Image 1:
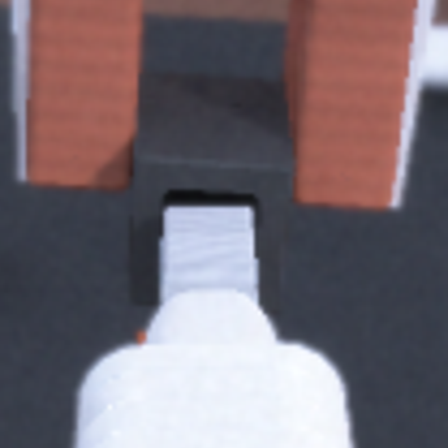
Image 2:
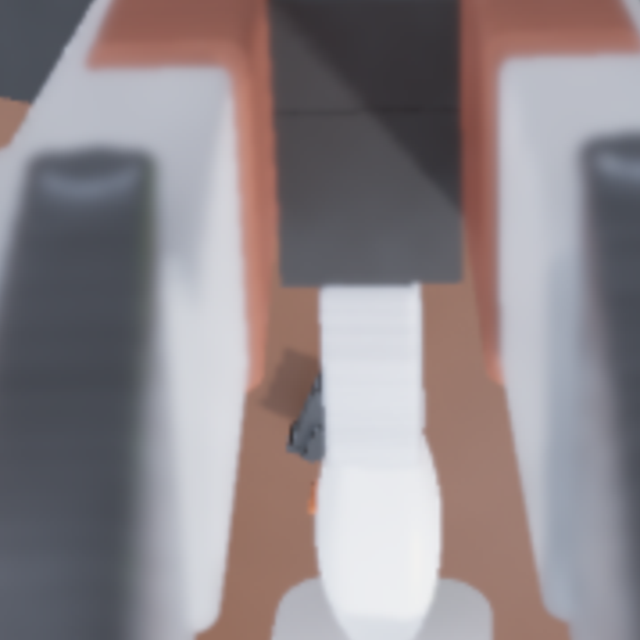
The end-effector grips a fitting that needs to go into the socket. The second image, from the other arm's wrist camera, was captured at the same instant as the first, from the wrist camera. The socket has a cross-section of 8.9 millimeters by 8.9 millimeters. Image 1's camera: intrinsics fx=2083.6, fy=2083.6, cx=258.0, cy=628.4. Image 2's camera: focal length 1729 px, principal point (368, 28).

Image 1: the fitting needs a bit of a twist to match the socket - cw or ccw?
cw
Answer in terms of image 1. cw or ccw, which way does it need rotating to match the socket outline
cw
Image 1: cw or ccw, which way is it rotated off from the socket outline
ccw
